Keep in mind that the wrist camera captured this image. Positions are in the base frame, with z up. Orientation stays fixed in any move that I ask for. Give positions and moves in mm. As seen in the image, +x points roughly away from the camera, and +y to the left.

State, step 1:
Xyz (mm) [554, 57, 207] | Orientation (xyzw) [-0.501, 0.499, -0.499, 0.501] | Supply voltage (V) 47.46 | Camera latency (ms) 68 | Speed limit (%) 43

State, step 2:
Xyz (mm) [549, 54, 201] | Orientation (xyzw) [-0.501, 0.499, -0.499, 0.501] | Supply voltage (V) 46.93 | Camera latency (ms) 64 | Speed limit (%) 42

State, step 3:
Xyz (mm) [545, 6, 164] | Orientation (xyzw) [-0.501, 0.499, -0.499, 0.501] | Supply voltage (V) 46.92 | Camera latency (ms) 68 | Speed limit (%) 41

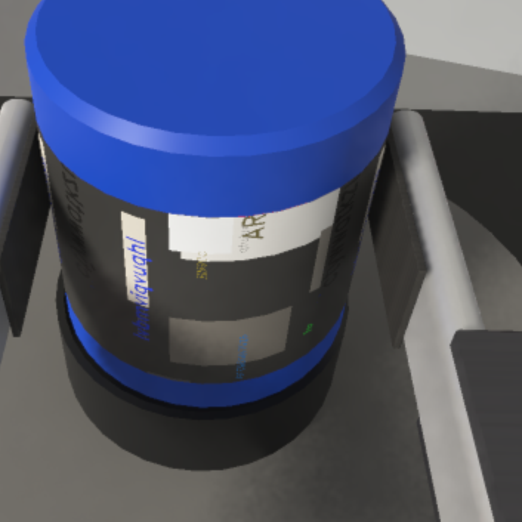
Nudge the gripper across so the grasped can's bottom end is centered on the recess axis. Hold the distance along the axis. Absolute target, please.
[551, 7, 164]
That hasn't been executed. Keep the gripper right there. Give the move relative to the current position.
[0, 0, 0]
